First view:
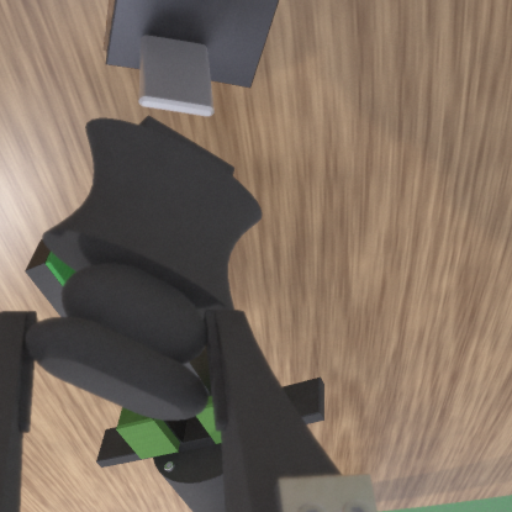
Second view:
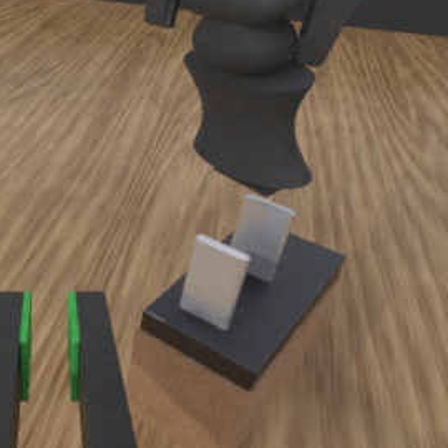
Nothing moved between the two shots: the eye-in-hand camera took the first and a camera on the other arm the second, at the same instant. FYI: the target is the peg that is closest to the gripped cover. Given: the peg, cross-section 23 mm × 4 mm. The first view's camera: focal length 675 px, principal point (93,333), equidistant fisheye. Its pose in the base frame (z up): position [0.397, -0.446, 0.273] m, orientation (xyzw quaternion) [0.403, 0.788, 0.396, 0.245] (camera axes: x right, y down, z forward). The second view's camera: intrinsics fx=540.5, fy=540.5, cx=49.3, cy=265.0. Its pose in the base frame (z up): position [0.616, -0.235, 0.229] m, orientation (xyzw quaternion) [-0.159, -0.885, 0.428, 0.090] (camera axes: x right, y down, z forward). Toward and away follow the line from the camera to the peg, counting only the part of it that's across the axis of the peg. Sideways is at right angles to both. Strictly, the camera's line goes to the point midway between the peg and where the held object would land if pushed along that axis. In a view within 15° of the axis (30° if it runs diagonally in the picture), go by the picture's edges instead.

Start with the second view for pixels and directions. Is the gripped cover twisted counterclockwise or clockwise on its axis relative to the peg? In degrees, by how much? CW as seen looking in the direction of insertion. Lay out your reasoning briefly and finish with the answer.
Across its leading end, its midline runs from (238,183) to (257,173)
Matched to the peg, that would run from (242,184) to (253,171)
So it's rolled about 22° clockwise
Final answer: Clockwise, 22°

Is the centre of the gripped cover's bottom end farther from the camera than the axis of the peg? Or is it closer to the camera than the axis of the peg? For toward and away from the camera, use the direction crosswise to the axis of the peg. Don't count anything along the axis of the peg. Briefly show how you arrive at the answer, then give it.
The second view: leading end at (248,178), peg at (222,245)
The first view: leading end at (184,148), peg at (176,108)
Let g be the gap along the axis, d the offset away from the second view's camera, and s the offset to the right in the second view
s ≈ 2.3 mm
In the second view it looks 25.8 mm out along the axis: 0.83 g + 0.55 d = 25.8
In the first view it looks 10.7 mm out along the axis: 0.59 g - 0.8 d - 0.08 s = 10.7
Solving: g = 26.9 mm, d = 6.3 mm
Final answer: Farther

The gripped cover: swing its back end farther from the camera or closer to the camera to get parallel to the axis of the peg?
Farther

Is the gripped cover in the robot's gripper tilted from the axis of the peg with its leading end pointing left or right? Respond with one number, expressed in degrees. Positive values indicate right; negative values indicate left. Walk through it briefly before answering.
Leading end at (248,178)
50 mm back along its center line: (241,42)
If it were straight, that would be at (288,34)
The difference has a component of 43.3 px left
At about 3.4 px/mm, that's 43.3 / 3.4 = 12.7 mm
Its back end leans asin(12.7 / 50) = 15° that way, so its leading end points right
Final answer: 15

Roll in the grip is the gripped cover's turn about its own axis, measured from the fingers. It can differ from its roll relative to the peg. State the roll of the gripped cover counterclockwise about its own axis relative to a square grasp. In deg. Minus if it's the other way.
-28
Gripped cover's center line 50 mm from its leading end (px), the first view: (136,314)
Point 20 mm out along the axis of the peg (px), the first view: (178,150)
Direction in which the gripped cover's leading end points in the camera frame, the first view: [0.28, -0.88, 0.38]
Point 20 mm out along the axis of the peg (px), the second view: (234,201)
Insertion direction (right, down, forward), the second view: [-0.02, 0.79, 0.62]
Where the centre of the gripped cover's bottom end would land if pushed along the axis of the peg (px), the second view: (231,238)
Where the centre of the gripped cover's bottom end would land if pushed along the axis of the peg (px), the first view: (181,90)
